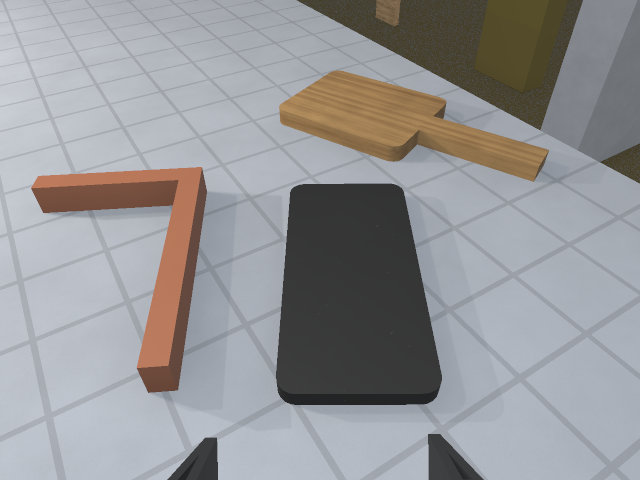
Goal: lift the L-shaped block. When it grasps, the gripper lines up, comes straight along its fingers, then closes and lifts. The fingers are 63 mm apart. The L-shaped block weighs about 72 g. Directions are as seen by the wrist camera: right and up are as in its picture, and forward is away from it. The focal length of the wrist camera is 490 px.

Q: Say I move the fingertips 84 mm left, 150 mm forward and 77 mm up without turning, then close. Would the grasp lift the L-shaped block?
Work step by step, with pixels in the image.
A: Open fingertips: (130, 221) and (234, 220)
Their height above the table: 24 mm
Way in: clear.
The fingers overlap it by 4 mm from their tips.
Width at the pads: 14 mm
Once gripped, the pads press on it about 5° from head-on.
Weight: about 72 g
Center of mass: (152, 230)
The pads can hold that.
Answer: Yes.

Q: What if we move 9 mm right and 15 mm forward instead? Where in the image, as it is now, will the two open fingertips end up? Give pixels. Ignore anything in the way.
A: (253, 439) and (444, 436)

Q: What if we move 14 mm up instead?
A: (217, 413) and (428, 410)

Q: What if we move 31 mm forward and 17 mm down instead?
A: (235, 470) and (409, 467)
